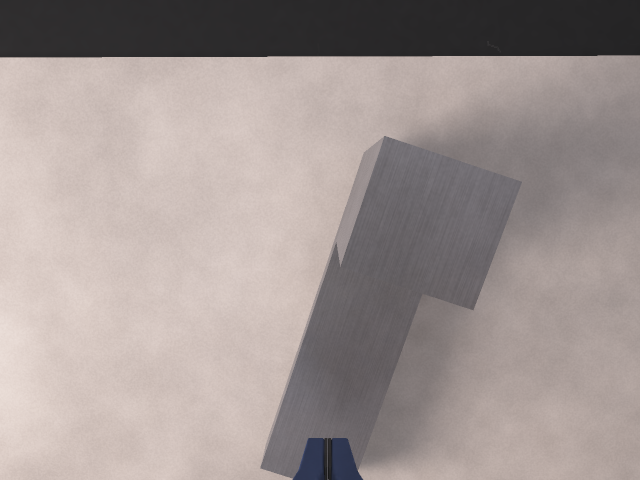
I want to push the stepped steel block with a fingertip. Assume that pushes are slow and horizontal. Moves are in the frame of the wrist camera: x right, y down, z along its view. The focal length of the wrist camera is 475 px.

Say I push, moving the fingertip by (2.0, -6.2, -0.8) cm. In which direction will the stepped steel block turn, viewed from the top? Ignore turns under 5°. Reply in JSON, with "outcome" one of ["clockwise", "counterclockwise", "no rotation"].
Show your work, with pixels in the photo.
The push goes from (327, 457) to (397, 259).
In the photo, it goes mostly up.
The center of mass is at (378, 281). Projected to the push's height, it's at (385, 295).
The push's line passes through the center of mass.
Pushing up, through the center of mass, slides it with almost no turn.
Answer: {"outcome": "no rotation"}
